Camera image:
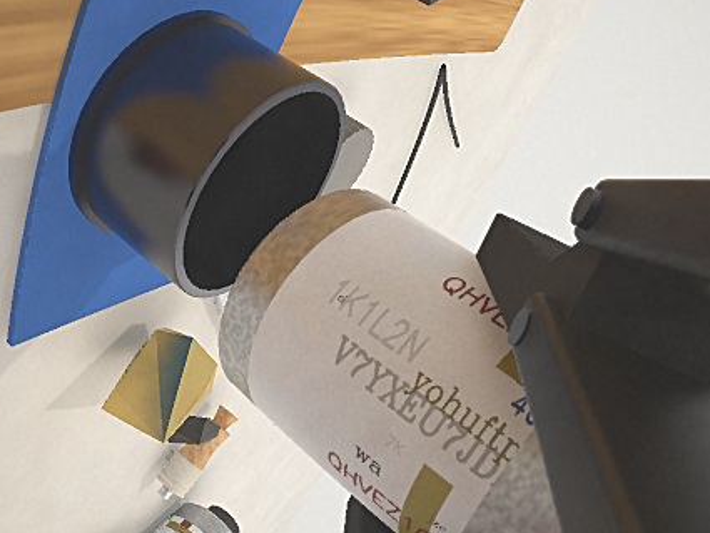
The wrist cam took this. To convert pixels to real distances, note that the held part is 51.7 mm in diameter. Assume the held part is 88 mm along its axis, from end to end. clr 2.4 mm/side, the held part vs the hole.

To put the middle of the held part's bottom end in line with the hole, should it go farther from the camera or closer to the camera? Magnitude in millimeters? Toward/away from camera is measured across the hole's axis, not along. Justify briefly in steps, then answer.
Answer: Leading end at (309, 292), hole at (267, 194)
Gap along the axis ≈ 26.1 mm
Pushed straight in, it lands at (223, 228)
Its miss has a component of 16.1 px closer to the camera
Scale that way ≈ 1.84 px/mm
Offset = 16.1 / 1.84 = 8.8 mm
=> Farther, 8.8 mm

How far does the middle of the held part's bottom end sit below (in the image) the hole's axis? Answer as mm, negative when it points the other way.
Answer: +12.5

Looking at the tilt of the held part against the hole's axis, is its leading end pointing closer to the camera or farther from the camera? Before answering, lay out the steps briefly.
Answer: If it were straight, the held part would be seen about 73° from end-on
It's seen about 57° from end-on
Its rear end leans 73 - 57 = 16° closer to the camera, so its leading end points farther from the camera
=> Farther
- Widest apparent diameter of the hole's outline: 232 px
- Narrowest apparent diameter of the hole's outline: 100 px
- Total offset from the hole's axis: 15.2 mm
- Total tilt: 16°
